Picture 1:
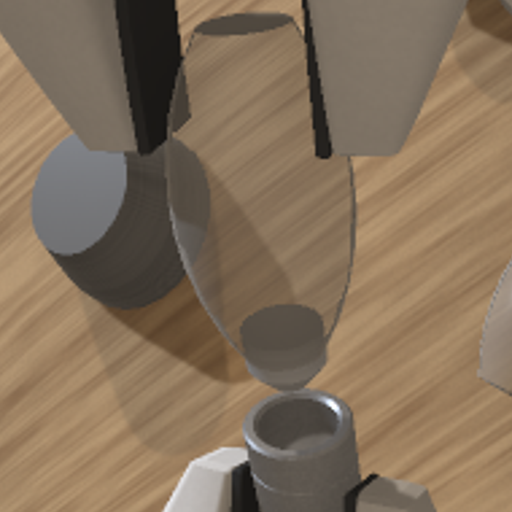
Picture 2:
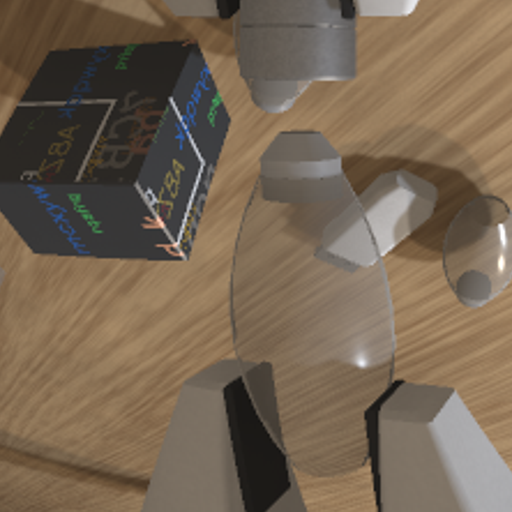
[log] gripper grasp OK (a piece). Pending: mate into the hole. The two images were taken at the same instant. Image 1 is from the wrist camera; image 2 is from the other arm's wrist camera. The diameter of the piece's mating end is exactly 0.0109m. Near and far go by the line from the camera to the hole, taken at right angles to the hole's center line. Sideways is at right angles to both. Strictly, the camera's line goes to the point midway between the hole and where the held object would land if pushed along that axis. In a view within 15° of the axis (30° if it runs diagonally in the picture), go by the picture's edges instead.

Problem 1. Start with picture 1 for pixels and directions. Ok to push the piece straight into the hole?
Yes. It's lined up and straight, so slide it straight in.
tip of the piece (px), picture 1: (290, 379)
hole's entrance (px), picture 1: (297, 420)
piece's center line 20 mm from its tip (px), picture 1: (268, 246)
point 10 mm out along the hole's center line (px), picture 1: (288, 361)
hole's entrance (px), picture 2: (297, 78)
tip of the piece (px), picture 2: (299, 132)
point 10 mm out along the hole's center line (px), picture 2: (298, 155)
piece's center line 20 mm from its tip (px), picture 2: (308, 280)
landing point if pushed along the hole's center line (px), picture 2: (299, 78)
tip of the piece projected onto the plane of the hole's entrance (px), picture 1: (297, 419)

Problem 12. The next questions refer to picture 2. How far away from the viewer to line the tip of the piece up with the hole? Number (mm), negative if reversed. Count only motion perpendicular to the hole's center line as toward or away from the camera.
0.0
